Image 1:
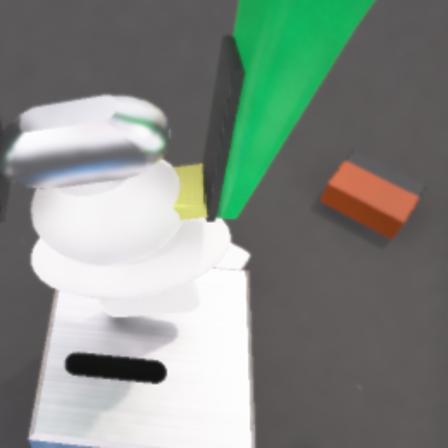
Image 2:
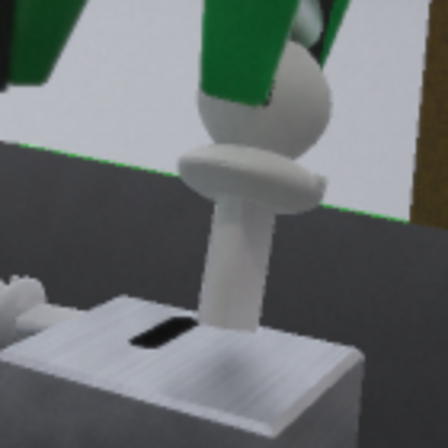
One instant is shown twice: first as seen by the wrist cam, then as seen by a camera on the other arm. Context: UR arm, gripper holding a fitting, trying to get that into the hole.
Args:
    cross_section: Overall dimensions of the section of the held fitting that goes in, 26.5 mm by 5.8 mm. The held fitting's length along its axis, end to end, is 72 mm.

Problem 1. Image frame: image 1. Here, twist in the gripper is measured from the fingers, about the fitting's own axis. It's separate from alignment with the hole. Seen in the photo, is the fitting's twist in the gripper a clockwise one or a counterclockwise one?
It's a clockwise twist.
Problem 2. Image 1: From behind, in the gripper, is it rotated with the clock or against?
with
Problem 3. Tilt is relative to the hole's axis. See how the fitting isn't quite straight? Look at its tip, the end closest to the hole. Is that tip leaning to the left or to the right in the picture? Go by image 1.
Right
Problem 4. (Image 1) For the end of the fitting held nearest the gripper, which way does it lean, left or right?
left
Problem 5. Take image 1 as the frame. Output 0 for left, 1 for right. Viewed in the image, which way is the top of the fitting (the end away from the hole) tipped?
0
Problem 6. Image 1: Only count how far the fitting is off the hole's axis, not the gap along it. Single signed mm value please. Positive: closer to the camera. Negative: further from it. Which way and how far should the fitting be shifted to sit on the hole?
15.9
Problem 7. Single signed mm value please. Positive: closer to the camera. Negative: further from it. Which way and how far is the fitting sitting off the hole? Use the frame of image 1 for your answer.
-15.9
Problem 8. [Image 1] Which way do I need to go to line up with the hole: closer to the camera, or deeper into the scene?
Closer to the camera.
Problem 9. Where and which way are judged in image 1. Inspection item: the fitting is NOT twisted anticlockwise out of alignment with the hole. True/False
False
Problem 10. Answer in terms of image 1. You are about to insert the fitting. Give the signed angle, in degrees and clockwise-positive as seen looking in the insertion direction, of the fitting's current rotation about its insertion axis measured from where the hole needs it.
-3°
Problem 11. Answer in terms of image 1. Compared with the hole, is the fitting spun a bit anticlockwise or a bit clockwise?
anticlockwise
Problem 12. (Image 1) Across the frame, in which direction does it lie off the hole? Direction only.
right
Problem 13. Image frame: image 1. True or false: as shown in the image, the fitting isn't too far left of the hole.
True
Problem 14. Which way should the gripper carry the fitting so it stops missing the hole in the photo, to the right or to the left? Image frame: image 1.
It should carry it to the left.
